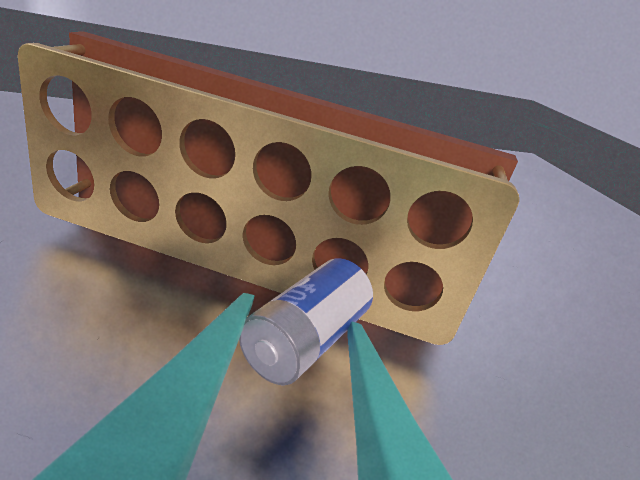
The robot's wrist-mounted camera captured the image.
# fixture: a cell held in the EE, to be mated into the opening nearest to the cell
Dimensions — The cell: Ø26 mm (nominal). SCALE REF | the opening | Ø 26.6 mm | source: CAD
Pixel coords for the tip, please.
(345, 287)

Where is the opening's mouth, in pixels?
(339, 263)

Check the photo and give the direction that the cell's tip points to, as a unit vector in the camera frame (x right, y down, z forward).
[0.54, -0.34, 0.77]

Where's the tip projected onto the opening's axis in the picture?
(328, 291)

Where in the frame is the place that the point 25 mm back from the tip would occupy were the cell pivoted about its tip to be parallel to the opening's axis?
(331, 324)

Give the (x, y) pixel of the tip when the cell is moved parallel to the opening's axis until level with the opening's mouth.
(355, 259)

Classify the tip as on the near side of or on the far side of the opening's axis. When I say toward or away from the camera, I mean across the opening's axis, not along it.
near side

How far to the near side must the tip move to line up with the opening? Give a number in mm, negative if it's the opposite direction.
-4.8

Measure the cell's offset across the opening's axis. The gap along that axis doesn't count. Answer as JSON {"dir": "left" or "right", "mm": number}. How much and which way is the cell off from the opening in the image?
{"dir": "right", "mm": 5.9}

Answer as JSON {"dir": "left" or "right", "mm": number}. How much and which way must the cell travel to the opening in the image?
{"dir": "left", "mm": 5.9}

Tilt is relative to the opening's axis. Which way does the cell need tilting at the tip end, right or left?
Left

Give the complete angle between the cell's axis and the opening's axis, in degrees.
20 degrees
